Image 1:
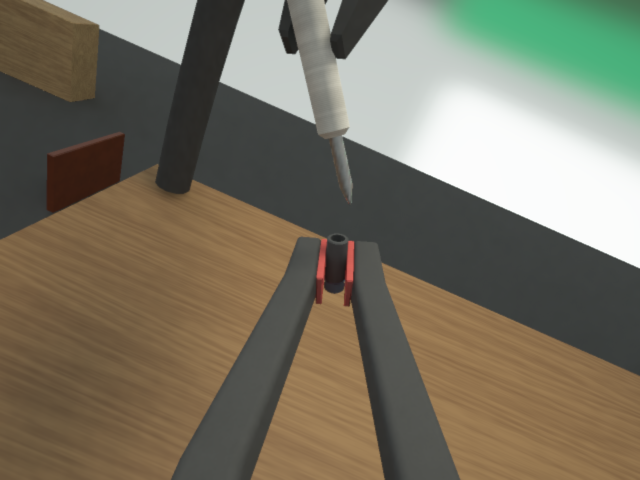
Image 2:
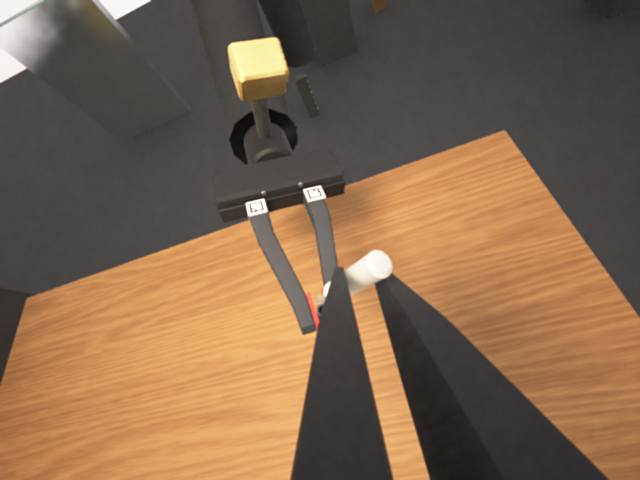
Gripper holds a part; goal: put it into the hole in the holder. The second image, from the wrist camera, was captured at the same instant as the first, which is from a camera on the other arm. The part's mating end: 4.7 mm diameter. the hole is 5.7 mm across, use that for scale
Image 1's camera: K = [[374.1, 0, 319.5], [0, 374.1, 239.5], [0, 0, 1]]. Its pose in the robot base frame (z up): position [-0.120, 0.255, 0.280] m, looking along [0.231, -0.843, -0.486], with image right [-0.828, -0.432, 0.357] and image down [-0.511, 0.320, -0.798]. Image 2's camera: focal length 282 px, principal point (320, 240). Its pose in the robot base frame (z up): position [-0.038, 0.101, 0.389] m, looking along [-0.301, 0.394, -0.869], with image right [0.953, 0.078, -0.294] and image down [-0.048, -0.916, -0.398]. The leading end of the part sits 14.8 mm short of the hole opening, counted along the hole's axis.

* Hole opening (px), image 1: (337, 238)
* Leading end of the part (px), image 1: (350, 205)
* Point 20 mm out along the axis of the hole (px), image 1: (341, 189)
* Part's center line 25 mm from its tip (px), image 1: (334, 134)
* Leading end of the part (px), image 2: (316, 302)
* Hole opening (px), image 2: (322, 309)
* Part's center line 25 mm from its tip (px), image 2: (332, 292)
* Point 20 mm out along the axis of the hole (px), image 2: (323, 300)
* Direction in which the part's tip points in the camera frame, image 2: [-0.34, 0.39, 0.86]
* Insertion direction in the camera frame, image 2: [-0.01, 0.50, 0.87]
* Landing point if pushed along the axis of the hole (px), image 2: (316, 309)
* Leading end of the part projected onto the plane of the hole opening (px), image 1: (346, 240)

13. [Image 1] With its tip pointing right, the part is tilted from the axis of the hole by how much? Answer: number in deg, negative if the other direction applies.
17.0

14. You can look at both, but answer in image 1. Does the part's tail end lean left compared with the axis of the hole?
Yes

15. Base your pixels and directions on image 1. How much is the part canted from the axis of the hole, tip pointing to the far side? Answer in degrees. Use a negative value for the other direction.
-10.7

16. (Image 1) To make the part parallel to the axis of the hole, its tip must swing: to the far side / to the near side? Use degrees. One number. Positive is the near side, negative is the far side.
-10.7

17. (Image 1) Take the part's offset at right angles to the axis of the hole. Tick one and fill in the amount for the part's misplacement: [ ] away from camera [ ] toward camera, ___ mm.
Toward camera, 1.5 mm
